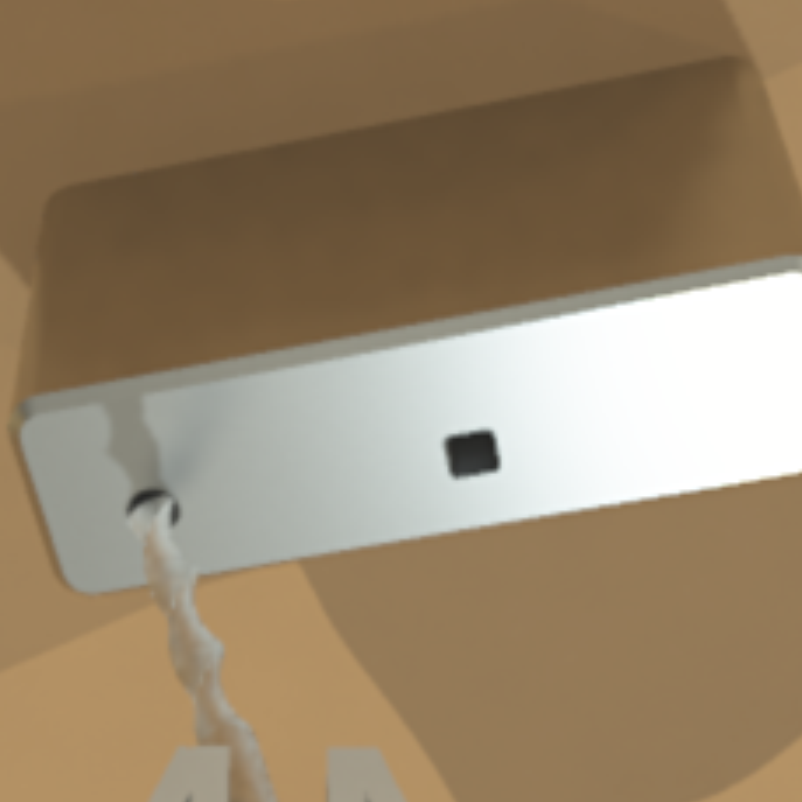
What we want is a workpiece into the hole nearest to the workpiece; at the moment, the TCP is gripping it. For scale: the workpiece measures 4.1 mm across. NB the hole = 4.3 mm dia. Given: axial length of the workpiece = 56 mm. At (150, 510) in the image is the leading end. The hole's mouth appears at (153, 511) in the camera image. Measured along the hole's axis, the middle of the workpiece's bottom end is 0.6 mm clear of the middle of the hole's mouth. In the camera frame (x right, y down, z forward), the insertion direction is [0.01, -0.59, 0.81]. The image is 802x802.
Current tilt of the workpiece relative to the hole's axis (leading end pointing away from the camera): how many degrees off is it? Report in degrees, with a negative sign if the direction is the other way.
2

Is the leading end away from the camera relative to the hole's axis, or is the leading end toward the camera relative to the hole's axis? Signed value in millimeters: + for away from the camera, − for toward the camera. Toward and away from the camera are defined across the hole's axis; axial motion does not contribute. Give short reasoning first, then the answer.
Leading end at (150, 510), hole at (153, 511)
Gap along the axis ≈ 0.6 mm
Pushed straight in, it lands at (150, 506)
Its miss has a component of 4.4 px toward the camera
Scale that way ≈ 10.35 px/mm
Offset = 4.4 / 10.35 = 0.4 mm
So: -0.4

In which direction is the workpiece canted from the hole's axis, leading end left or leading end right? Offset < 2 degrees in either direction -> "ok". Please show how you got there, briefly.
Leading end at (150, 510)
30 mm back along its center line: (226, 739)
If it were straight, that would be at (131, 748)
The difference has a component of 93.7 px right
At about 14.16 px/mm, that's 93.7 / 14.16 = 6.6 mm
Its rear end leans asin(6.6 / 30) = 13° that way, so its leading end points left
So: Left
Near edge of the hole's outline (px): (155, 488)
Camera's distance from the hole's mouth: 20.9 cm
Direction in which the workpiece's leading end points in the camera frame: [-0.22, -0.57, 0.79]
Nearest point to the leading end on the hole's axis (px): (153, 515)
